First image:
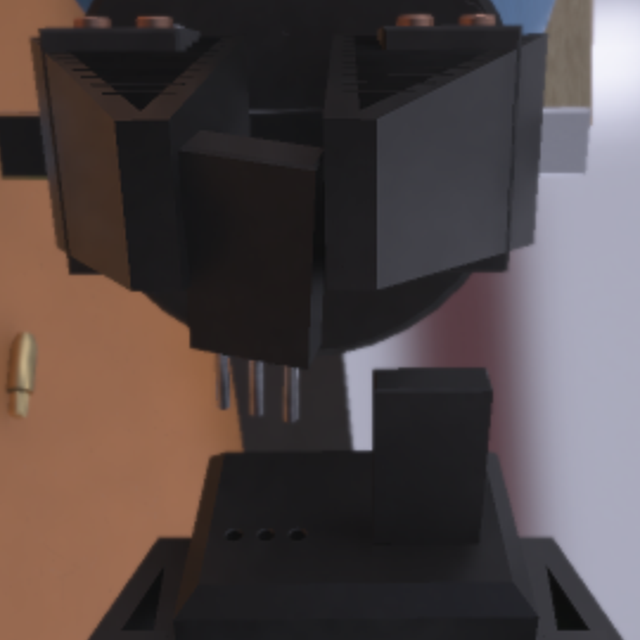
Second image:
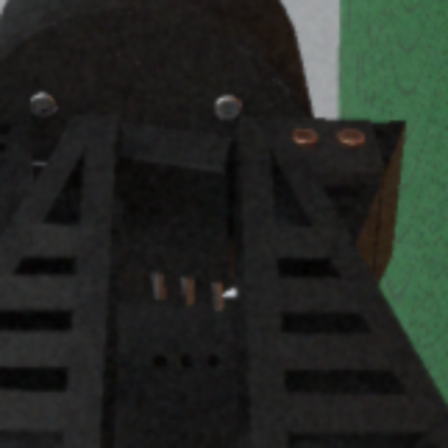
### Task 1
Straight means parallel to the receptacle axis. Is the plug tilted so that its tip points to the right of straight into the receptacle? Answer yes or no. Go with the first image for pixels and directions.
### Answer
no
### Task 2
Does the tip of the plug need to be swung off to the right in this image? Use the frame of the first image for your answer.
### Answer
Yes.
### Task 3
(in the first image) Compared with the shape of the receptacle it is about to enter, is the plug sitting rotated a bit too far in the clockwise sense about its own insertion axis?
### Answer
Yes
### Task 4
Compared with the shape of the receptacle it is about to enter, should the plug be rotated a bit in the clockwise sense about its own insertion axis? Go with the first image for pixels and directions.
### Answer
No
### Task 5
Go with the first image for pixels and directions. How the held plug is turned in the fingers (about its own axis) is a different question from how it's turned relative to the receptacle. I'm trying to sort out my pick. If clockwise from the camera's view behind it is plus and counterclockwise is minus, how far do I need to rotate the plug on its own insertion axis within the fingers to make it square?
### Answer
-13°
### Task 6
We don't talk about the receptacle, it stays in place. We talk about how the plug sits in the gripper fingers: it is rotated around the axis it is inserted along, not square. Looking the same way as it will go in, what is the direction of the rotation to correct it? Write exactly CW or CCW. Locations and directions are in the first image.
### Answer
CCW
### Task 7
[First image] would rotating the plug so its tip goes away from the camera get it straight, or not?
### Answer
no
